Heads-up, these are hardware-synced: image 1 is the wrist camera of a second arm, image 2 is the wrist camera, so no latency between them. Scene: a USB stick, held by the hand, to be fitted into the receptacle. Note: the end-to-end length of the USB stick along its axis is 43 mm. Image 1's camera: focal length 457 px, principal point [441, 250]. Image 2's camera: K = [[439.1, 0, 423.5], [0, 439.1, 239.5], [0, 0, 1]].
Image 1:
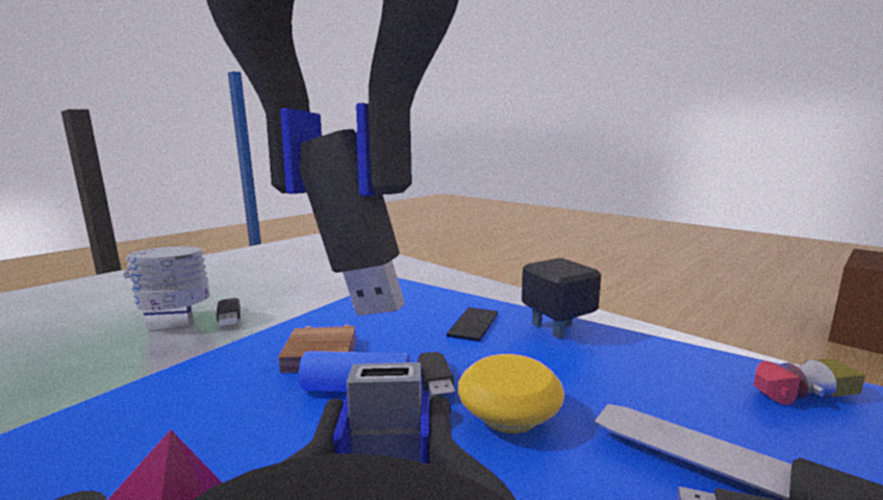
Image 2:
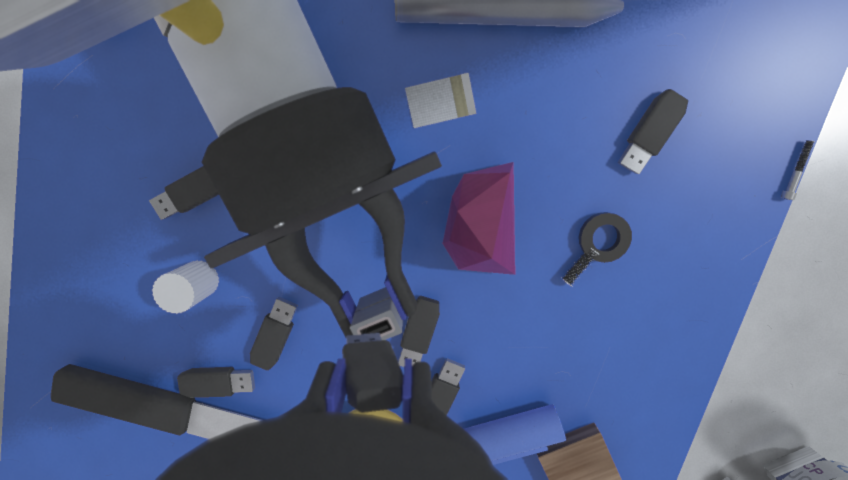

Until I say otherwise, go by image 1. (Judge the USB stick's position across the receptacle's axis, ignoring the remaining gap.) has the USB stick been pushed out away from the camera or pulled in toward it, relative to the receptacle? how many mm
pulled in toward the camera, 6.4 mm
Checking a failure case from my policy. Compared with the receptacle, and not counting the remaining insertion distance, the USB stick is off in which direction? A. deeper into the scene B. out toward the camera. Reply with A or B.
B
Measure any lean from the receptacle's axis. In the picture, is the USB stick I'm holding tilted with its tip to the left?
No
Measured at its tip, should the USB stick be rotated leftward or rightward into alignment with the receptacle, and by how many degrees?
Leftward, 14°
